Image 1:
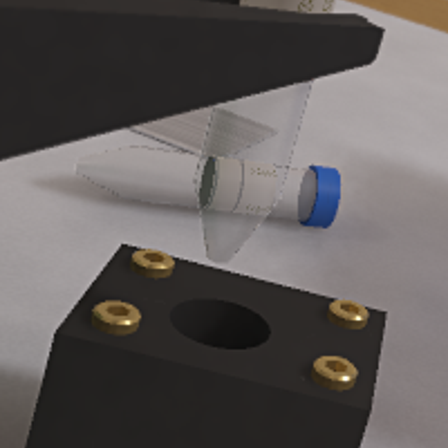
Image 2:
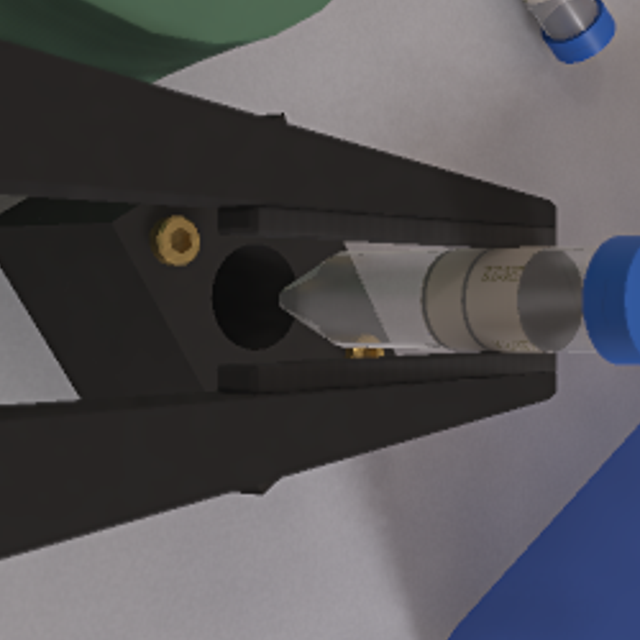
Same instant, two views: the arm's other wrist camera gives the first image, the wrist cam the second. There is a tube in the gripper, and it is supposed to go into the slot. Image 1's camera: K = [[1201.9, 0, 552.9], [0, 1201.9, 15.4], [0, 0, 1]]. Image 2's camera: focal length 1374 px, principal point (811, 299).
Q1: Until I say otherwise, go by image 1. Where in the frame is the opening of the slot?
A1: (220, 323)

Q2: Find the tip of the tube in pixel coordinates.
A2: (218, 258)

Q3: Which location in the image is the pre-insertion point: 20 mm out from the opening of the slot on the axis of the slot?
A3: (260, 182)

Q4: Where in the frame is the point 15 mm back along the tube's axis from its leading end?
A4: (248, 148)

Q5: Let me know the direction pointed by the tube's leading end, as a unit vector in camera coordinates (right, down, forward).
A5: [-0.29, 0.94, 0.17]

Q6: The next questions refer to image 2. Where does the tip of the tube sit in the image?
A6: (288, 299)

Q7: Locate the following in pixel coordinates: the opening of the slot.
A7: (256, 297)

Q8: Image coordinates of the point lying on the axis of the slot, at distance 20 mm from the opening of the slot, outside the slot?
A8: (377, 297)

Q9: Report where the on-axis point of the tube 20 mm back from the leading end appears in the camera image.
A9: (416, 299)

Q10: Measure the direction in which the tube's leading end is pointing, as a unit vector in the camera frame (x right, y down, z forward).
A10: [-0.88, 0.00, 0.47]

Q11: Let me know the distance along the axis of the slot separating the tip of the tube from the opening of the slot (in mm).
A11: 10.3

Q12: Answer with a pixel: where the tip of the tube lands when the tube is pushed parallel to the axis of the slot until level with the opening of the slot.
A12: (226, 298)

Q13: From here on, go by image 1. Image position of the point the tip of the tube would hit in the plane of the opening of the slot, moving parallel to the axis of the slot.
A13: (197, 332)

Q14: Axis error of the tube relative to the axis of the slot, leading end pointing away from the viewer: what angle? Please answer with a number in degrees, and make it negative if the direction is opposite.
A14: +1

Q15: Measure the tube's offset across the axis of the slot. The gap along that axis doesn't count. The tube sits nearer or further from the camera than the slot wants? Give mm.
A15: Nearer, 3.6 mm.

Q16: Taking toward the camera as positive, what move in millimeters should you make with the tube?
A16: -3.6 mm
